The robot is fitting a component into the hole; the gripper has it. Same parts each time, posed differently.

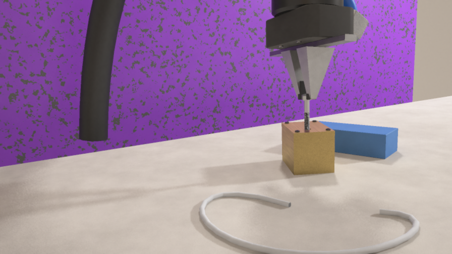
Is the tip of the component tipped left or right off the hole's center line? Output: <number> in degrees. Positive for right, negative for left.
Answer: +0.2

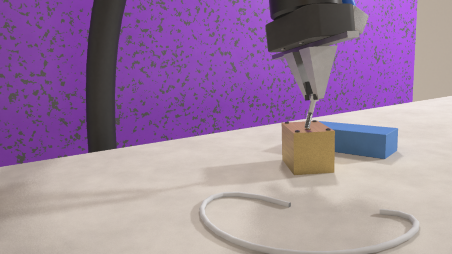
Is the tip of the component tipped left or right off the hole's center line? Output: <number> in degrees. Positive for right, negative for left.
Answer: -12.1

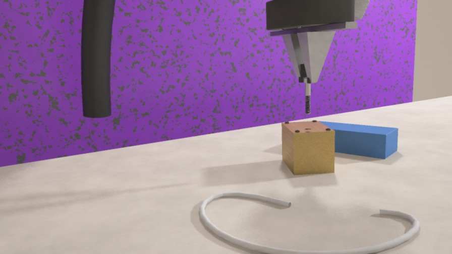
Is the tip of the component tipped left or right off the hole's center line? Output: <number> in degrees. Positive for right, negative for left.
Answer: 0.0
